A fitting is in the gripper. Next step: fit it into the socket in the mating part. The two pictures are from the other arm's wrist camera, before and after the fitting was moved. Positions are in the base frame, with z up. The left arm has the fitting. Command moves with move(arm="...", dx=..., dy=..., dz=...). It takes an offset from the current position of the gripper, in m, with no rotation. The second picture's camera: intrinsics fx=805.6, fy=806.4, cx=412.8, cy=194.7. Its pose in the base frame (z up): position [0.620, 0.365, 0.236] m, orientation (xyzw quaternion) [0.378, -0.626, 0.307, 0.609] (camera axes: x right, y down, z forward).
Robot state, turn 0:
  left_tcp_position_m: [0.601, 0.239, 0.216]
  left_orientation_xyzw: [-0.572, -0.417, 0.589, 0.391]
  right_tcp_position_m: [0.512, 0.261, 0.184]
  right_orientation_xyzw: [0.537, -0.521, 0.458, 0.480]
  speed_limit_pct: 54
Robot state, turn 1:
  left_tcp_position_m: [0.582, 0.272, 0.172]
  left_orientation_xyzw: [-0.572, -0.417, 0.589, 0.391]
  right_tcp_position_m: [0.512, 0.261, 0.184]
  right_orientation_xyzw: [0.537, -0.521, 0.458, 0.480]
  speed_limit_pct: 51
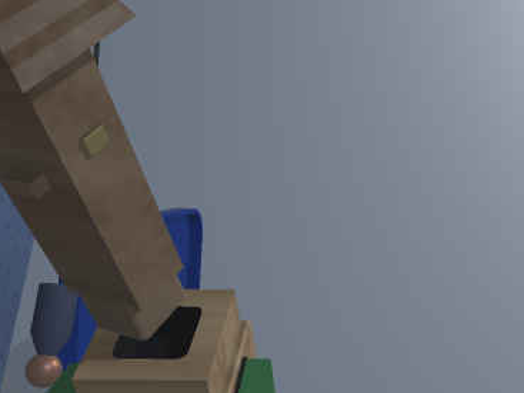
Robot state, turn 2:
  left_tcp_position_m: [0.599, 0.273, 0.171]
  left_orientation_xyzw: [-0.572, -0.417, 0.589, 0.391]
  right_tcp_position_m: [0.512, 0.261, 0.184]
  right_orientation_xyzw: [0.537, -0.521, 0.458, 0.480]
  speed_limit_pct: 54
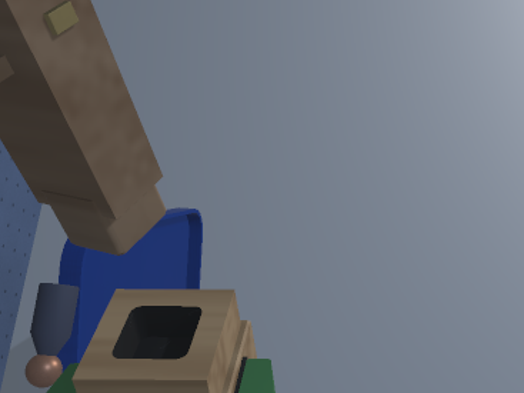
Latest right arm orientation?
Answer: [0.537, -0.521, 0.458, 0.480]
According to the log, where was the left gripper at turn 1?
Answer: [0.582, 0.272, 0.172]
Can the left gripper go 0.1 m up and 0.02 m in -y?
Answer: move(arm="left", dx=0.000, dy=-0.020, dz=0.100)
